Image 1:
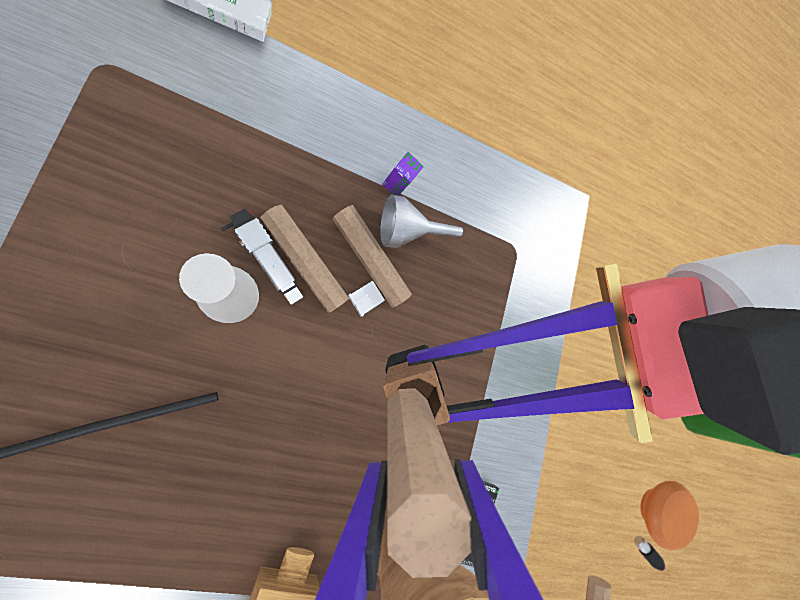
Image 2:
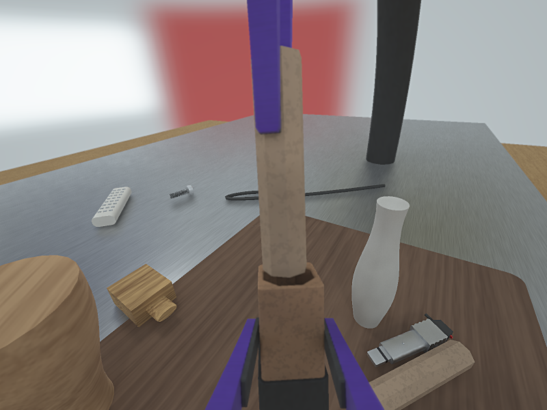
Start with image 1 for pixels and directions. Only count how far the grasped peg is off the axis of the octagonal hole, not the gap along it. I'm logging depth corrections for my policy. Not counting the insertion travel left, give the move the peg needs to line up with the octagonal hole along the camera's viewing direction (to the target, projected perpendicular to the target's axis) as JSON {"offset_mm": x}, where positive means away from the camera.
{"offset_mm": -1.9}
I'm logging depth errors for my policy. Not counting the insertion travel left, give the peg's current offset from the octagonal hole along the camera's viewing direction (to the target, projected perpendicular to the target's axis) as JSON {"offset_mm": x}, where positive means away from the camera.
{"offset_mm": 1.9}
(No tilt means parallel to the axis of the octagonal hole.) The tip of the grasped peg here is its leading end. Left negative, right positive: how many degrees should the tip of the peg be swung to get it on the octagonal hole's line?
3°
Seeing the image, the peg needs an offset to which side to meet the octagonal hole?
The right
